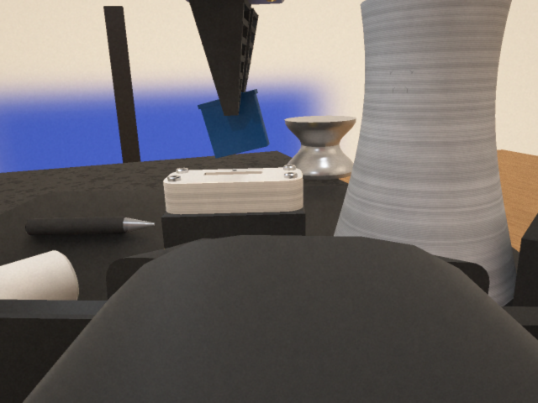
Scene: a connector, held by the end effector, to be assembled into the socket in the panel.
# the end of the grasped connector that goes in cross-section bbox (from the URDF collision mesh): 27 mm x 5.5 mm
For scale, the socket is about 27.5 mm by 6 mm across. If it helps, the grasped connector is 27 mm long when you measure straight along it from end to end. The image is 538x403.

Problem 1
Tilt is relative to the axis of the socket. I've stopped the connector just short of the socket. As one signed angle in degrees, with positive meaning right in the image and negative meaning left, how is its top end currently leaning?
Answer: -13°

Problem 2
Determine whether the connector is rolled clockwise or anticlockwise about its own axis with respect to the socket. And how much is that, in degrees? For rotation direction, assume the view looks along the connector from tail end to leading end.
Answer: Clockwise, 10°

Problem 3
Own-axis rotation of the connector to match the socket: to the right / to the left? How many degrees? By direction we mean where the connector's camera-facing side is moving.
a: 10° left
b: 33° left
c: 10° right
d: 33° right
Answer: c

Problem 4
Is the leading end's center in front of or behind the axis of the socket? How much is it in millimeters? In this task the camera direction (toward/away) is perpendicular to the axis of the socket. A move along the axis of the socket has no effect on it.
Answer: Unclear from this view: somewhere between 6.0 mm behind and 17.0 mm behind. I'd look again from closer, or from another side.

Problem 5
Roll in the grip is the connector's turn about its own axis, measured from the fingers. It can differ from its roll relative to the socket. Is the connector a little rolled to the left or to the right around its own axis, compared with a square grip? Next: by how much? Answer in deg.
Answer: Left, 7°
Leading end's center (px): (242, 151)
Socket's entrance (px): (233, 173)
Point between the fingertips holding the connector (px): (233, 114)
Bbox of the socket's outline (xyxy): [203, 171, 262, 175]
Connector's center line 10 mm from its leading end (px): (236, 131)
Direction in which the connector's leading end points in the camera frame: [0.26, 0.93, 0.27]
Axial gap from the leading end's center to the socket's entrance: 8.5 mm
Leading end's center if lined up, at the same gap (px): (232, 155)
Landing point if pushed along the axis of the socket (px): (243, 168)
